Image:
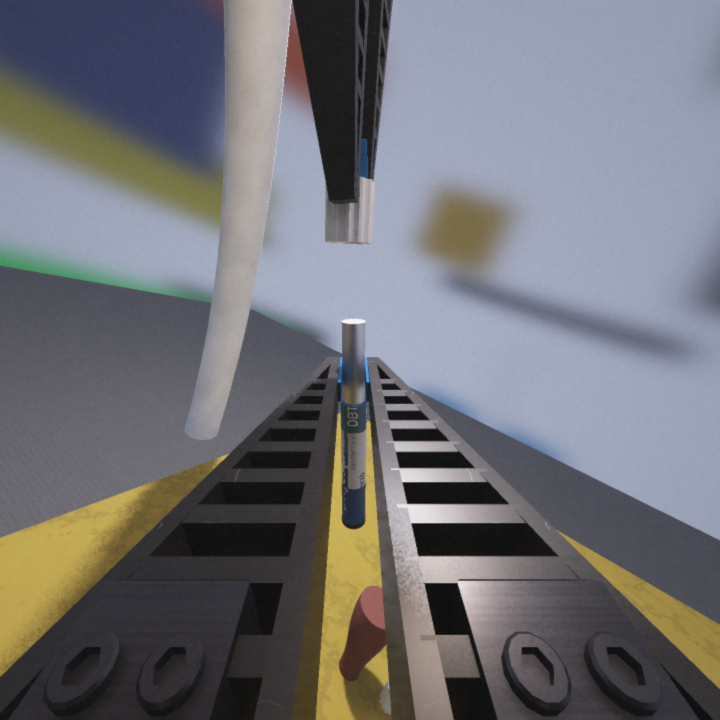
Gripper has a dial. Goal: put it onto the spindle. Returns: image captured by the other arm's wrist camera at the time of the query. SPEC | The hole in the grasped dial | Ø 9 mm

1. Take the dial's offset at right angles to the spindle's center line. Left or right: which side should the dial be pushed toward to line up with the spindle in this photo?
right
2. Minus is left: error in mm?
-2 mm
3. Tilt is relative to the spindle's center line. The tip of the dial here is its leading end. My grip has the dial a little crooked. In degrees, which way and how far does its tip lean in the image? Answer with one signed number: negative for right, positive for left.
2°
